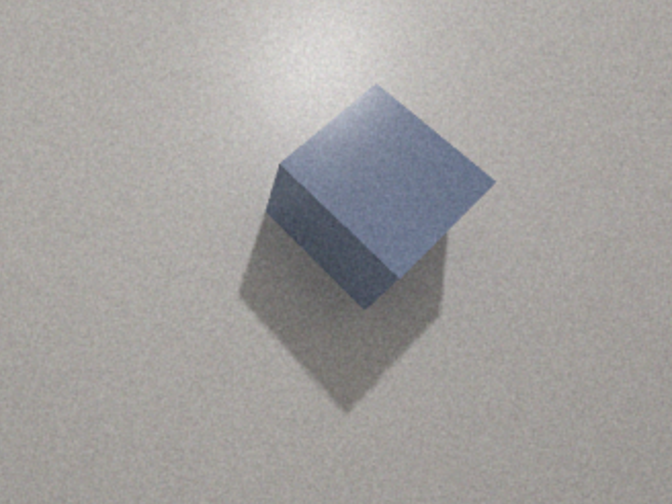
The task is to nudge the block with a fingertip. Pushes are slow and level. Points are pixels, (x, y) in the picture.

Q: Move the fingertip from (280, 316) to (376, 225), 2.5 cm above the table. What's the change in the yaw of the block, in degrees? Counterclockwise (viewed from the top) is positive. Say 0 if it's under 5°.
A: 29
